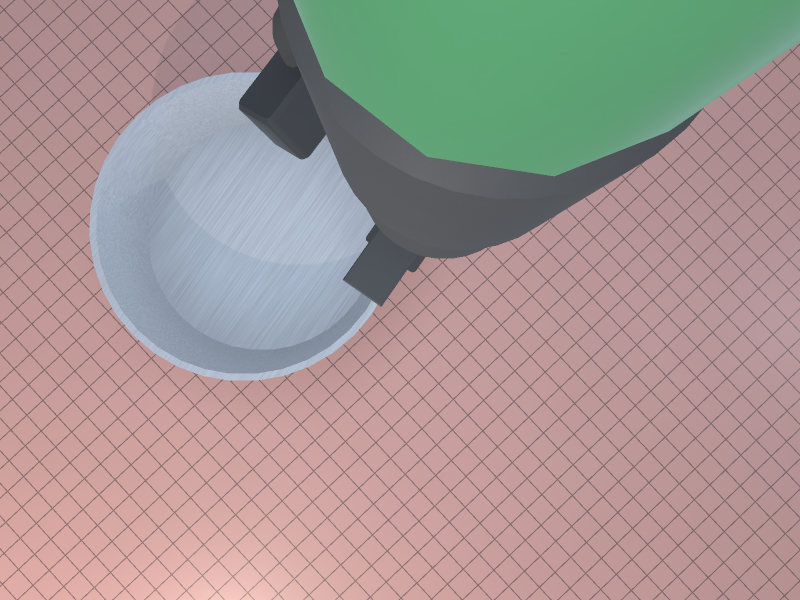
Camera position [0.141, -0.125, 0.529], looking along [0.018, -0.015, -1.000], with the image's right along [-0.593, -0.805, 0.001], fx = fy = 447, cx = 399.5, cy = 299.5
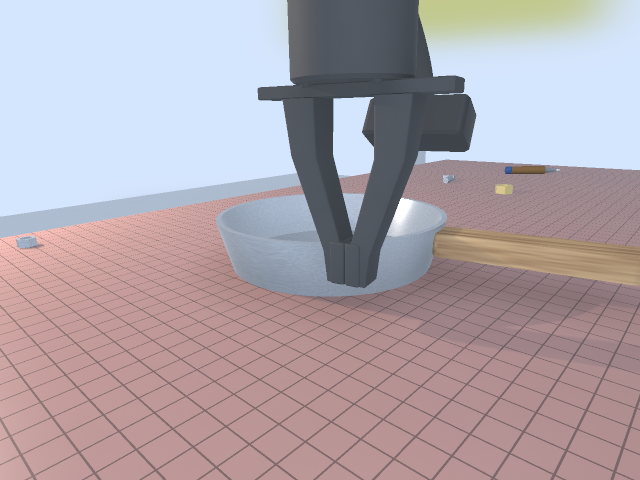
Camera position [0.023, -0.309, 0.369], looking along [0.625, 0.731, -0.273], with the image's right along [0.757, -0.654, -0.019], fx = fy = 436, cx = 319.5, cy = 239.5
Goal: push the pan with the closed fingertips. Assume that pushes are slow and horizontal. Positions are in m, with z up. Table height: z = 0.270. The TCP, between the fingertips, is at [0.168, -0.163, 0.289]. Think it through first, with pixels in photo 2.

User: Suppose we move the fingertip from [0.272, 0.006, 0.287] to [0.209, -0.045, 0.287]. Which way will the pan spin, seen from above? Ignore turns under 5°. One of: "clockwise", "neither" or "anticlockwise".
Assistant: Center of mass: [340, 245]
Path: [302, 206] to [279, 227]
Looking along the push, its line passes 0.049 m right of the center of mass.
Pushing on the right turns it counterclockwise.
Answer: anticlockwise
